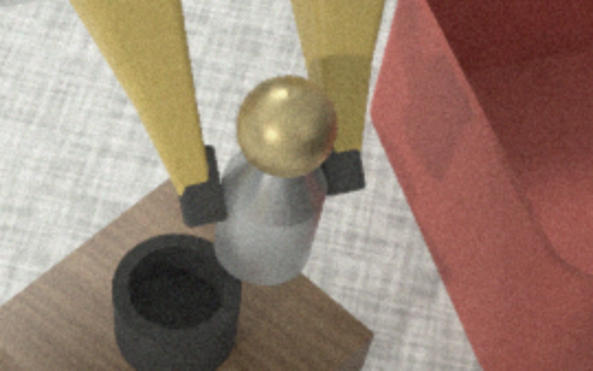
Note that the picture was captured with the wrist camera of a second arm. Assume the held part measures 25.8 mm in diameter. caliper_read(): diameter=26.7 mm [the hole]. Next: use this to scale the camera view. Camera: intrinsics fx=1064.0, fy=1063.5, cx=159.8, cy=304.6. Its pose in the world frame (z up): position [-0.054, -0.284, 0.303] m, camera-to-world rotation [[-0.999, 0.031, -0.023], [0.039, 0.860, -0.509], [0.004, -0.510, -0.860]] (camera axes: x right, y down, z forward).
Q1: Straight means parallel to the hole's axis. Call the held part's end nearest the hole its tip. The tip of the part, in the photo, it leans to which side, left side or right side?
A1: left

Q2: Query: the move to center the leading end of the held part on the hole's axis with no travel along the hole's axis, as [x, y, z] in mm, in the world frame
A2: [22.6, 5.0, 0.0]

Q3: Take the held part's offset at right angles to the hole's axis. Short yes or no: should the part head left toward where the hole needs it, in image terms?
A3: Yes

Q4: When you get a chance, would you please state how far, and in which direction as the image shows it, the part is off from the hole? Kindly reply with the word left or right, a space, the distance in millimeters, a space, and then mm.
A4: right 21.7 mm

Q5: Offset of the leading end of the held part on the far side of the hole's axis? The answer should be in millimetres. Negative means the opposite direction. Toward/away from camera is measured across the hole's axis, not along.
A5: 8.3

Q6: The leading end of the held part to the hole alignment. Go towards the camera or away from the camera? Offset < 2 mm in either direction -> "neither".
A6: Towards

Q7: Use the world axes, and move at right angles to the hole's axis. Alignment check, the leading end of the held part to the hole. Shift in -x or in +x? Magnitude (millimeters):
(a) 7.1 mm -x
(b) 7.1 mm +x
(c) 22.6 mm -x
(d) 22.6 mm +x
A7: d

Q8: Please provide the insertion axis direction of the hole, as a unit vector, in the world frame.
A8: [0.00, 0.00, -1.00]

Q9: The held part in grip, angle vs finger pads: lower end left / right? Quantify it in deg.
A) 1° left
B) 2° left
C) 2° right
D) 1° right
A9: B
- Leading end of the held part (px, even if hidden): [262, 245]
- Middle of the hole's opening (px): [176, 287]
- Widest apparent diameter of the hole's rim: 98 px
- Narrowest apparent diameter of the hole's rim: 83 px
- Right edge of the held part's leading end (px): [308, 250]
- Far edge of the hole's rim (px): [181, 246]
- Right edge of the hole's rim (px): [225, 291]
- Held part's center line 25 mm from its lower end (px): [273, 188]
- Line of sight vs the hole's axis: 32°
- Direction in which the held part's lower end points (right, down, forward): [-0.03, 0.51, 0.86]
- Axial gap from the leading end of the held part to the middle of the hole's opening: 11.6 mm
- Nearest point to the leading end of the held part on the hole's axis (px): [177, 263]
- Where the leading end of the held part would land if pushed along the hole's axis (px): [258, 268]
